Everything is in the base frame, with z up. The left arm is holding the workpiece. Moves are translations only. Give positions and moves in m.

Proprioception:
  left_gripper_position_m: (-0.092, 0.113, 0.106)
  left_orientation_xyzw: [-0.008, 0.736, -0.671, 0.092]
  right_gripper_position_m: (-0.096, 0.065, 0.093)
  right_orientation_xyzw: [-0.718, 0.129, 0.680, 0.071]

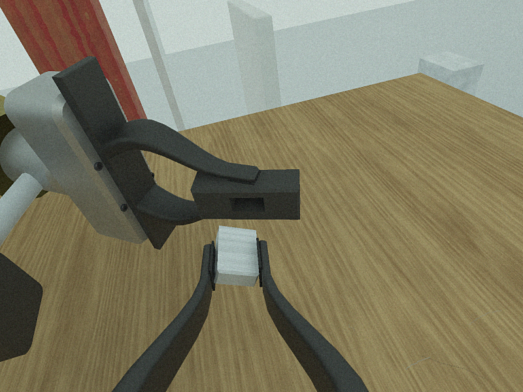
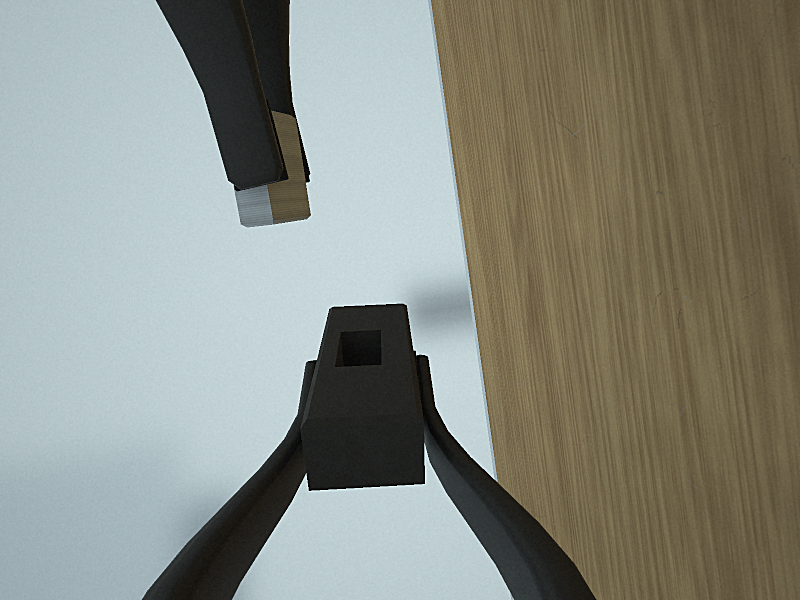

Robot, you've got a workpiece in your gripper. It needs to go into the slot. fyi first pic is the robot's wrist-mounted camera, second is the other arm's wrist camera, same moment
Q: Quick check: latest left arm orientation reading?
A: [-0.008, 0.736, -0.671, 0.092]
